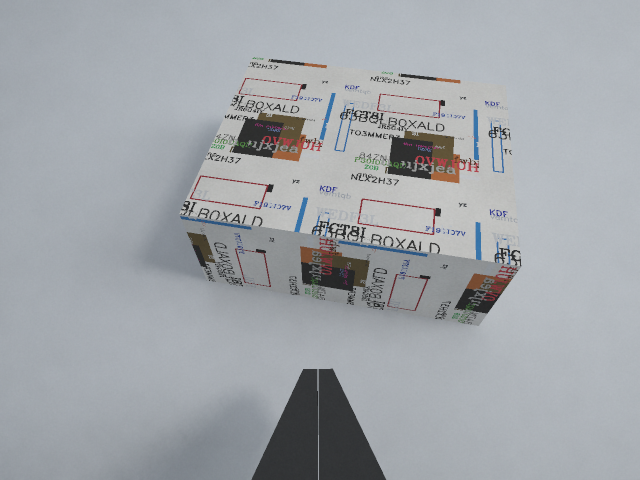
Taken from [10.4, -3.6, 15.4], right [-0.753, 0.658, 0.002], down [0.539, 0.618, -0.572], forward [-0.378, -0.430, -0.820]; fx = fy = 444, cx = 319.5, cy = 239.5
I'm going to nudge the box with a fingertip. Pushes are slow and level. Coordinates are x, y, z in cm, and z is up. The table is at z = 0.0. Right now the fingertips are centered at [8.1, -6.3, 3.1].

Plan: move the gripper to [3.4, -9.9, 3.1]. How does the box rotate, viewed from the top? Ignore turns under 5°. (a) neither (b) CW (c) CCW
a
